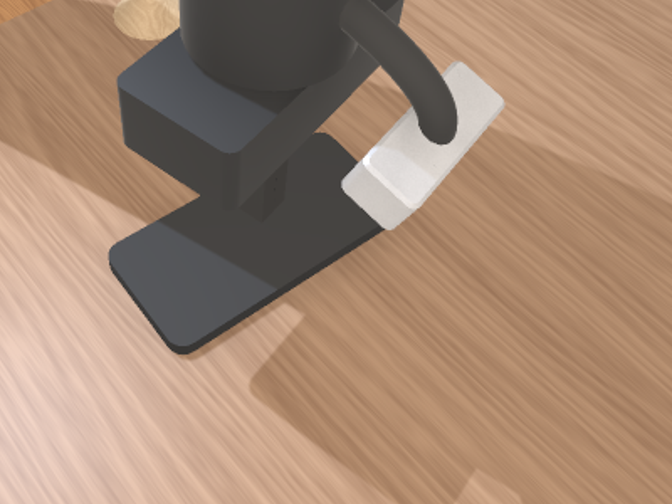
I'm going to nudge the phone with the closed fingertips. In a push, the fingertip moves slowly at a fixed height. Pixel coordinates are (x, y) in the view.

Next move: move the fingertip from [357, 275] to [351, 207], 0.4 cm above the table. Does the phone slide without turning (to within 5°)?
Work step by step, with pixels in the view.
In the view, it goes mostly up.
The center of mass is at [257, 233].
The push's line passes right of the center of mass.
Pushing up, right of the center of mass, turns it counterclockwise.
Answer: No.
